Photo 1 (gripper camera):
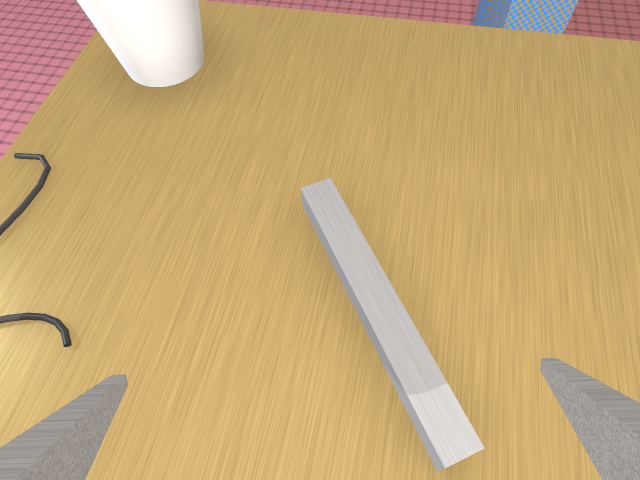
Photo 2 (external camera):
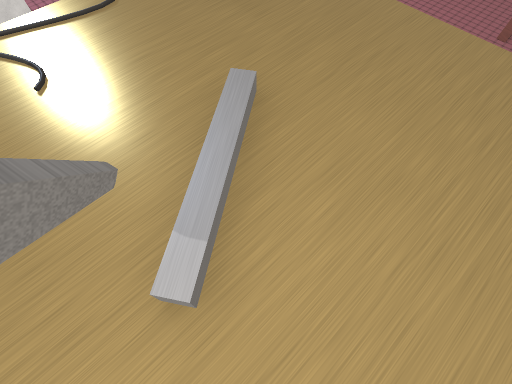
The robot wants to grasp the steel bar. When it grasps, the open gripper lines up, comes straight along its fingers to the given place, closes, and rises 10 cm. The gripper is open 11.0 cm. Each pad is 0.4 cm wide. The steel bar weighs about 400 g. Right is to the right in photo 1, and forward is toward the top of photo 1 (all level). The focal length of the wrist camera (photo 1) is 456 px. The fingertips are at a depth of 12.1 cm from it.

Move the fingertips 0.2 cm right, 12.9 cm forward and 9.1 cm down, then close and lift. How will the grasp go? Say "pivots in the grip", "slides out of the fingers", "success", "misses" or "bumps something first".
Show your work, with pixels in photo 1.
Open fingertips: [239, 196] and [428, 188]
Their height above the table: 1.4 cm
Way in: clear.
The fingers overlap it by 0.6 cm from their tips.
Width at the pads: 2.2 cm
Once gripped, the pads press on it about 25° from head-on.
Weight: about 400 g
Center of mass: [376, 303]
That's more twist than the pads can resist.
Answer: pivots in the grip
